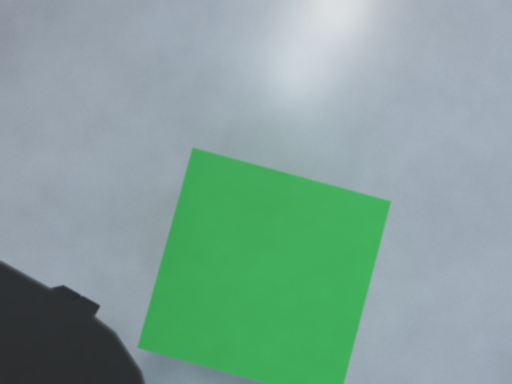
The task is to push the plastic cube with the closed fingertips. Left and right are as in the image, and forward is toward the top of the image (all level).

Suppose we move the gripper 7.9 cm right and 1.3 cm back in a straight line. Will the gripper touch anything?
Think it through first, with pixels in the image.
Path of the gripper's tip: (73, 310) to (333, 354)
Height above the table: 5.9 cm to 5.9 cm
After 1.5 cm, a finger hits the plastic cube at (146, 316).
Answer: Yes
